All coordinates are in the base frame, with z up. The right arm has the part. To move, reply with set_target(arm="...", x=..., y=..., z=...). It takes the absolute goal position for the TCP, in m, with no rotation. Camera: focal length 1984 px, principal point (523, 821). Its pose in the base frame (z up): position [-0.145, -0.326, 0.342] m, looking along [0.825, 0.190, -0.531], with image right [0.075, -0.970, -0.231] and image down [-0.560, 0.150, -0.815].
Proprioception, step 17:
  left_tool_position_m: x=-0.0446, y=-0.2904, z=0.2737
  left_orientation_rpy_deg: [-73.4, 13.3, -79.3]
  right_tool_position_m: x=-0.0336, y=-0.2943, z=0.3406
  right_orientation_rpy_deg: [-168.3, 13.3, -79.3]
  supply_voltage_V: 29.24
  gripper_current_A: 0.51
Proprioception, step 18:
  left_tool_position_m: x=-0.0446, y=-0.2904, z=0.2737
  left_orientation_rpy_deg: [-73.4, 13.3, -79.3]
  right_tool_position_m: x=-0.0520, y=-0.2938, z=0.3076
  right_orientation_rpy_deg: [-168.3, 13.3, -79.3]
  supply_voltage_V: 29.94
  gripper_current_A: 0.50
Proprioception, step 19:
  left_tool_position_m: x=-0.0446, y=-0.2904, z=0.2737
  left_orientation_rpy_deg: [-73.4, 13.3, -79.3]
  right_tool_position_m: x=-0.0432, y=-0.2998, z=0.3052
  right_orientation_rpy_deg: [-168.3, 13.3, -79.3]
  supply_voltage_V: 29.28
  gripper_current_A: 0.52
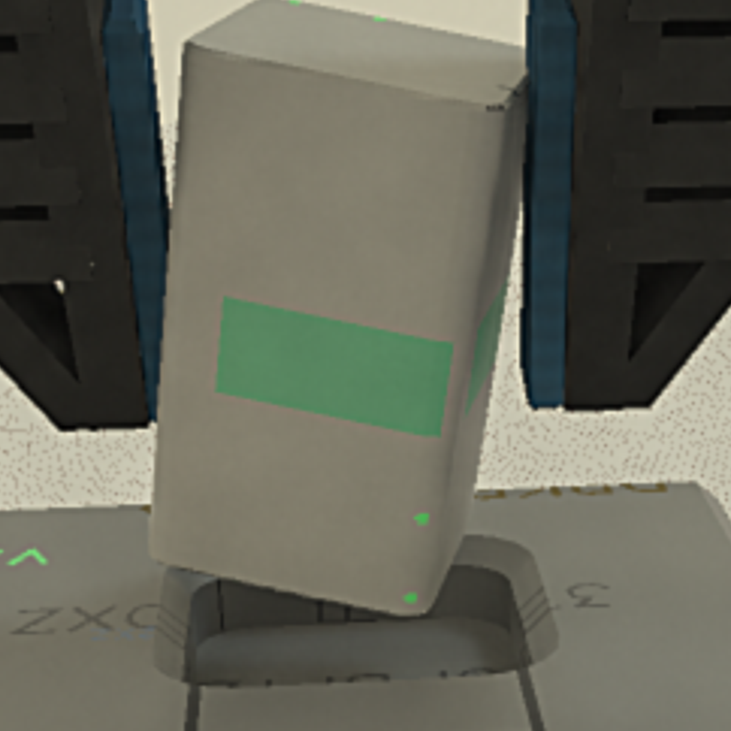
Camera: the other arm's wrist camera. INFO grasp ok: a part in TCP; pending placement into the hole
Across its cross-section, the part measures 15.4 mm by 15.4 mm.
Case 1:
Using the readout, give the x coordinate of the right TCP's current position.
-0.0432
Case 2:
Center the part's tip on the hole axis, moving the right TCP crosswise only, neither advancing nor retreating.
set_target(arm="right", x=-0.0430, y=-0.3016, z=0.3048)
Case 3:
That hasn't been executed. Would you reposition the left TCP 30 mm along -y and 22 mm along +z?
set_target(arm="left", x=-0.0446, y=-0.3204, z=0.2957)
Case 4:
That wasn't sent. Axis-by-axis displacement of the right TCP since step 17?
x=-0.0096, y=-0.0055, z=-0.0354
